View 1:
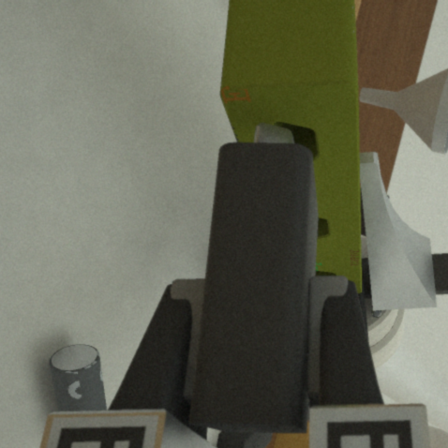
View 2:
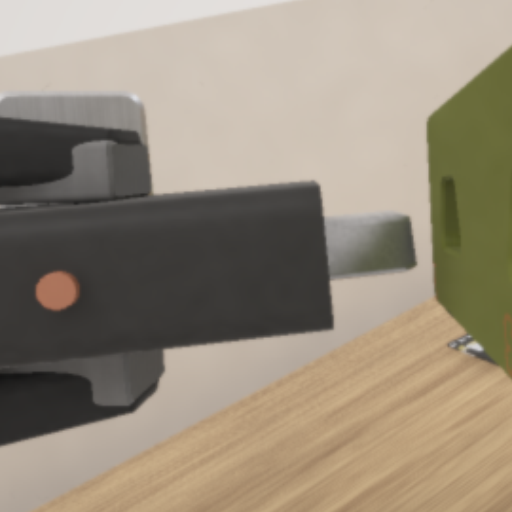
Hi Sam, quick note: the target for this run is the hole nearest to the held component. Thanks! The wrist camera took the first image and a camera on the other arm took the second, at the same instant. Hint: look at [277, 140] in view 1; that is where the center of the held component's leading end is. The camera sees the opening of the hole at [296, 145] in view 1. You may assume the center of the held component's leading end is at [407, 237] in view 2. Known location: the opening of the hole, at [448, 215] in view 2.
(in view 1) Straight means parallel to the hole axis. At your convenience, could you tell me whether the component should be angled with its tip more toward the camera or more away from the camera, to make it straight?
Away
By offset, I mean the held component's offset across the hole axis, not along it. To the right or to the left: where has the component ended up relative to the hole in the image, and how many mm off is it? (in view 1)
To the left, 5 mm
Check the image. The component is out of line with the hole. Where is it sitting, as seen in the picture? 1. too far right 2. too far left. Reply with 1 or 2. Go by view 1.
2
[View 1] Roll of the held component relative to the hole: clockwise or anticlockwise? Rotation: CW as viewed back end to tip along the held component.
Clockwise
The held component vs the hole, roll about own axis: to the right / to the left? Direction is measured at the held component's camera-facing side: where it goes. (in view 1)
Right
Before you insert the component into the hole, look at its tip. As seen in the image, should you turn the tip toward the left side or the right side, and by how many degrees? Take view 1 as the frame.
The left side, 2 degrees
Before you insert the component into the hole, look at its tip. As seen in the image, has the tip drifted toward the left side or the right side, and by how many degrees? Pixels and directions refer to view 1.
The right side, 2 degrees
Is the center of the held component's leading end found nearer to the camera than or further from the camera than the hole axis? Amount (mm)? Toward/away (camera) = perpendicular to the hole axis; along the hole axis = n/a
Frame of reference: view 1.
8 mm nearer
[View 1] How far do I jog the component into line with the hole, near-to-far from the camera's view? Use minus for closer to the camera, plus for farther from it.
+8 mm
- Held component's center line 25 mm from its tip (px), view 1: [270, 241]
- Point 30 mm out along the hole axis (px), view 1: [294, 256]
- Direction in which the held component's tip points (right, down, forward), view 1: [0.02, -0.94, 0.34]
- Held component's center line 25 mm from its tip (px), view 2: [227, 256]
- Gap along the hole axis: 5 mm
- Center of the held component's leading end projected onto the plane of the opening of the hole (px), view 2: [441, 236]
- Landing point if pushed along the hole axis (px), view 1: [278, 123]
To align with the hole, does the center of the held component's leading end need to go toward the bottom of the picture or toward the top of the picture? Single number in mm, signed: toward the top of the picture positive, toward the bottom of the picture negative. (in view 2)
3
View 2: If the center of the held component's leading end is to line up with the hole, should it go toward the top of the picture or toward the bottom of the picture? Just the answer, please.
Up
